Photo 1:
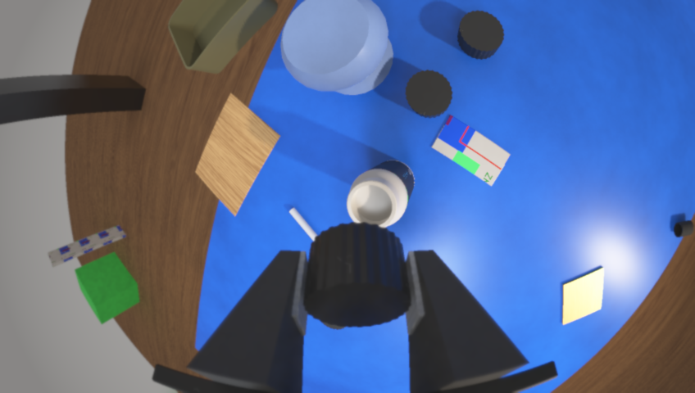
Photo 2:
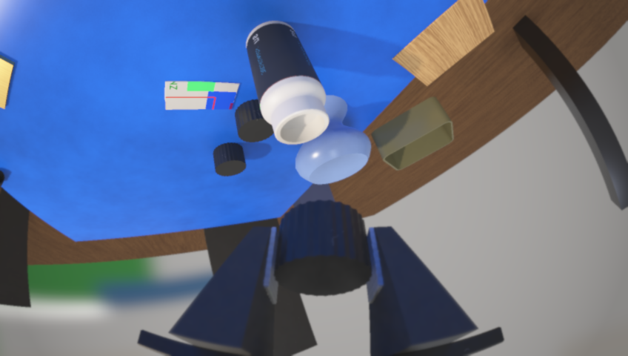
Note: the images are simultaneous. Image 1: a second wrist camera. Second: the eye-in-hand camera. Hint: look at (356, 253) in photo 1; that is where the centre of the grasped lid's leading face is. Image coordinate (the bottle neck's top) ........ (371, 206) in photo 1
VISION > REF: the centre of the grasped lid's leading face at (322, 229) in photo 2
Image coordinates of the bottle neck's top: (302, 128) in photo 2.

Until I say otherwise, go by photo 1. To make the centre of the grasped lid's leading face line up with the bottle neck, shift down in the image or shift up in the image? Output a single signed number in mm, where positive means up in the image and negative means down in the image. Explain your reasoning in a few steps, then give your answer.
Leading end at (356, 253), bottle neck at (371, 206)
Gap along the axis ≈ 51.9 mm
Pushed straight on, it lands at (382, 214)
Its miss has a component of 7.1 px down in the image
Scale that way ≈ 1.72 px/mm
Offset = 7.1 / 1.72 = 4.1 mm
So: +4.1

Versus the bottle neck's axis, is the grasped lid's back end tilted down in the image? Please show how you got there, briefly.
Leading end at (356, 253)
20 mm back along its center line: (357, 301)
If it were straight, that would be at (338, 280)
The difference has a component of 23.0 px down in the image
At about 2.52 px/mm, that's 23.0 / 2.52 = 9.1 mm
Its back end leans asin(9.1 / 20) = 27° that way, so its leading end points up in the image
So: yes

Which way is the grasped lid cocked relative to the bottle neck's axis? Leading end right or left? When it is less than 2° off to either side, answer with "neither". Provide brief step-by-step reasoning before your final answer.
Leading end at (356, 253)
20 mm back along its center line: (357, 301)
If it were straight, that would be at (338, 280)
The difference has a component of 16.5 px right
At about 3.02 px/mm, that's 16.5 / 3.02 = 5.5 mm
Its back end leans asin(5.5 / 20) = 16° that way, so its leading end points left
So: left
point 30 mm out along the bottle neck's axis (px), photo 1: (355, 223)
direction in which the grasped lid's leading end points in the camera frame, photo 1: [0.01, -0.65, 0.76]
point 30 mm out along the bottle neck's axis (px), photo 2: (321, 180)
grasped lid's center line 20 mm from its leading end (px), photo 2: (323, 272)
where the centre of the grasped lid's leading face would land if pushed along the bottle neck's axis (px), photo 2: (289, 127)

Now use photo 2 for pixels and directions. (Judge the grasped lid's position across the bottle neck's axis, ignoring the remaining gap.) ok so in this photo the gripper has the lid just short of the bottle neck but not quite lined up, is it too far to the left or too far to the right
too far to the left

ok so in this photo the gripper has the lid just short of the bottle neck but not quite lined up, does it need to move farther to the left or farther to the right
farther to the right

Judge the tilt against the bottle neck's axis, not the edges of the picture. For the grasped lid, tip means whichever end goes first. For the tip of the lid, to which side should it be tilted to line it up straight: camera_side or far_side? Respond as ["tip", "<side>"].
["tip", "camera_side"]

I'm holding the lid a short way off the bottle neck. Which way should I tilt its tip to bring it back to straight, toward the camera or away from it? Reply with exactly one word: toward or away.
toward
